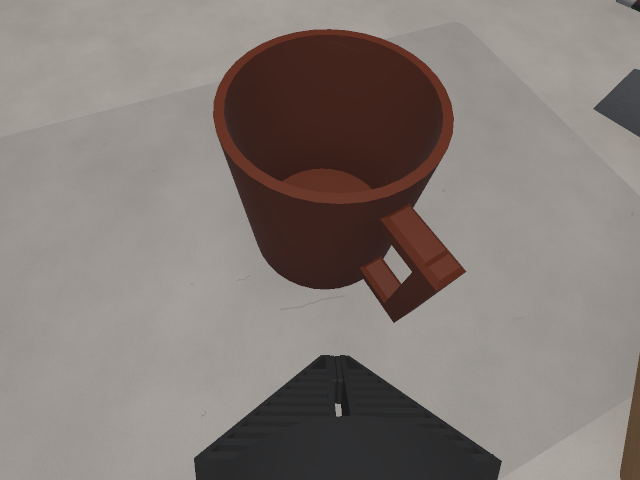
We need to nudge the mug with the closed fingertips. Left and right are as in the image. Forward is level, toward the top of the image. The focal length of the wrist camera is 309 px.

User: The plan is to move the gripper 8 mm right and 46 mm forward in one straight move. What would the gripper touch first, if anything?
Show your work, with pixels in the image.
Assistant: Path of the gripper's tip: (334, 366) to (349, 262)
Height above the table: 22 mm to 22 mm
After 30 mm, a finger hits the mug at (414, 307).
Answer: The mug

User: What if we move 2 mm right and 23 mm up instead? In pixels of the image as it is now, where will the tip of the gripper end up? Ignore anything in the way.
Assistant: (346, 362)
